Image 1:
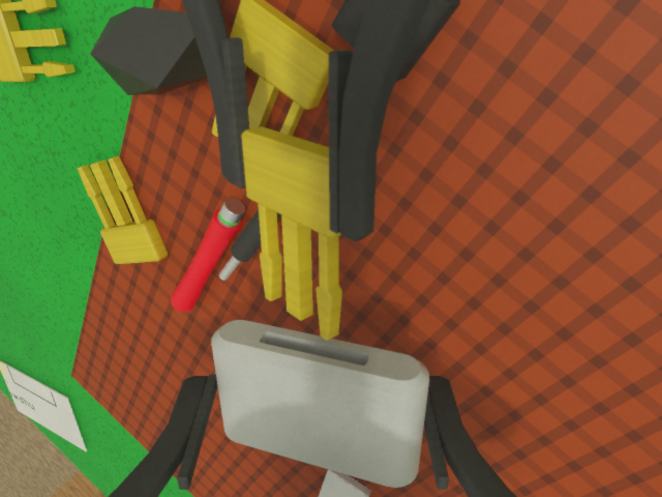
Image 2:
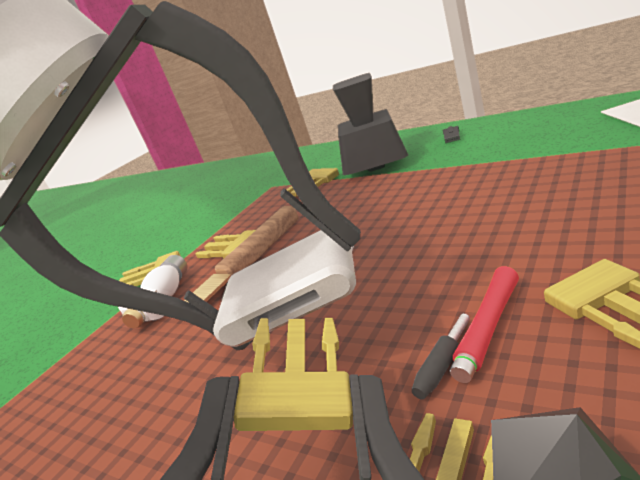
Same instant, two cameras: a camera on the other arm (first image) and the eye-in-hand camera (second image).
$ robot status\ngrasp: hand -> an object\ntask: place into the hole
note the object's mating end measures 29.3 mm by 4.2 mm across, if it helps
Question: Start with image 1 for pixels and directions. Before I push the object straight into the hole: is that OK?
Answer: No. Turn the object 29° counterclockwise, as seen from its back end. Move the object 3.3 mm right and 4.3 mm towards the camera. Then push it straight in.
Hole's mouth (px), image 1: [313, 347]
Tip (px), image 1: [299, 314]
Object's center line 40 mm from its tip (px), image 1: [294, 169]
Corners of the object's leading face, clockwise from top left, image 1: [264, 297], [276, 291], [339, 333], [327, 340]
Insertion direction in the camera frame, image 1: [0.00, 0.88, 0.48]
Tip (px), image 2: [296, 322]
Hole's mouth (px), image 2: [283, 310]
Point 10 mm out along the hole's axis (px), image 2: [281, 325]
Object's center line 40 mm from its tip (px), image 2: [294, 405]
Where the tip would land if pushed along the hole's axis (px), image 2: [297, 310]
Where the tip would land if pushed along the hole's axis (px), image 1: [300, 338]
